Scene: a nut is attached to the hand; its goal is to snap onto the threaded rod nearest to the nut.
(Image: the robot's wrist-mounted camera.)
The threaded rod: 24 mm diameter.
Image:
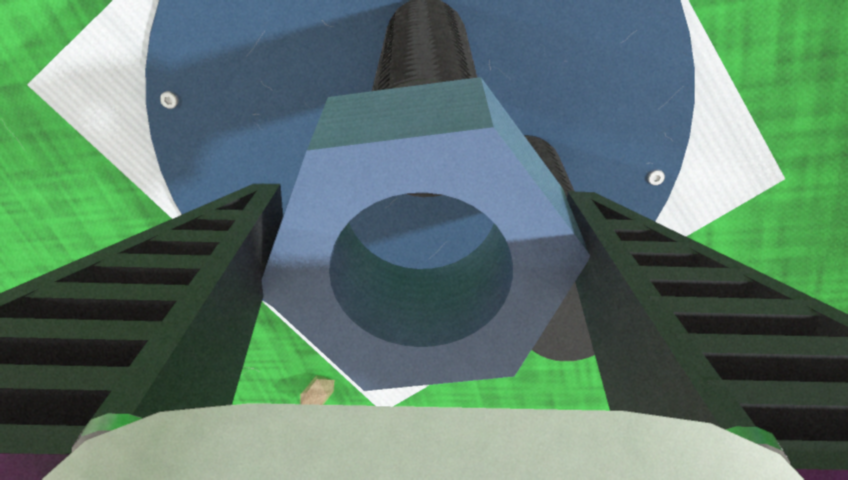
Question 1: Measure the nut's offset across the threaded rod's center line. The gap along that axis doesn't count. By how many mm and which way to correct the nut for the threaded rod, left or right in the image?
0.7 mm right

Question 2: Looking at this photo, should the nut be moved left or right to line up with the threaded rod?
It should be moved right.

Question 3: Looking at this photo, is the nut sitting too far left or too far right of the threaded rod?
It's sitting too far left.

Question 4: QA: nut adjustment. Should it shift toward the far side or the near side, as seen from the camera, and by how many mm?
Near side, 2.2 mm

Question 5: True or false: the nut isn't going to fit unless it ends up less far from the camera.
True
